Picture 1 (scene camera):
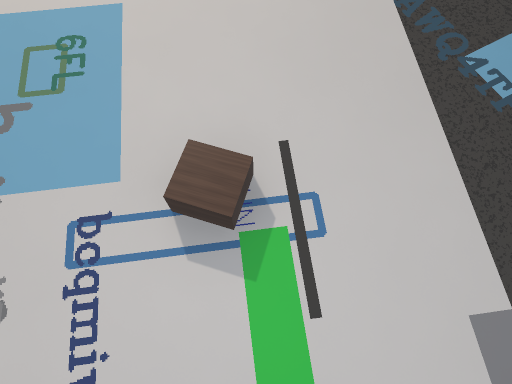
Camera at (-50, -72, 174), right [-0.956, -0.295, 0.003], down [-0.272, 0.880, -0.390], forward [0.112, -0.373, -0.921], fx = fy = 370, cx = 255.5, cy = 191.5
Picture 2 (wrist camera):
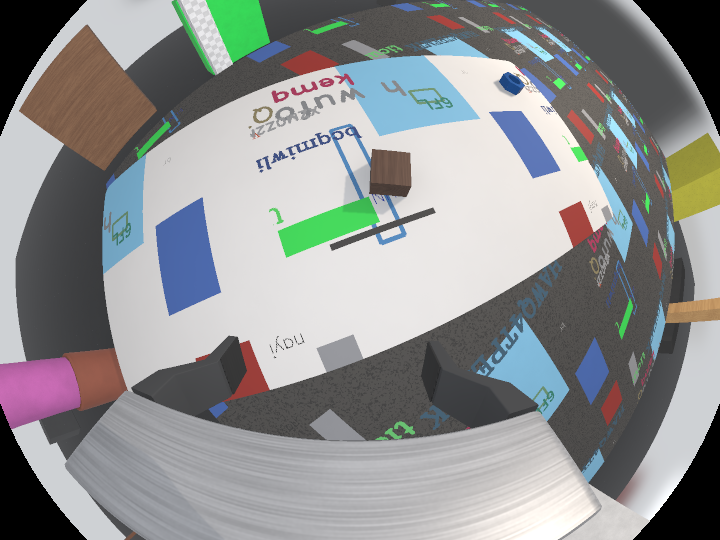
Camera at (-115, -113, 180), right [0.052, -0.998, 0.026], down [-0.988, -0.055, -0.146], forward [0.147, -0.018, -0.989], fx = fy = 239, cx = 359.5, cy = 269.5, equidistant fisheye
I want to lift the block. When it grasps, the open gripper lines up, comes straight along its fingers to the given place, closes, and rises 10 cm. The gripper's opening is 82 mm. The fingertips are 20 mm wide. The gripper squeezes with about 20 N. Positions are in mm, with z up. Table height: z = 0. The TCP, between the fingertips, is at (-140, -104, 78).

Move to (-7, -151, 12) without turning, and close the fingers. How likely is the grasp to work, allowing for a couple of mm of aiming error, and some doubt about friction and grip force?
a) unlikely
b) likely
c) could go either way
b

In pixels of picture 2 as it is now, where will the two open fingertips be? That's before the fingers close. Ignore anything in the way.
(358, 169) and (454, 176)

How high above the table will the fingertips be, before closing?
12 mm
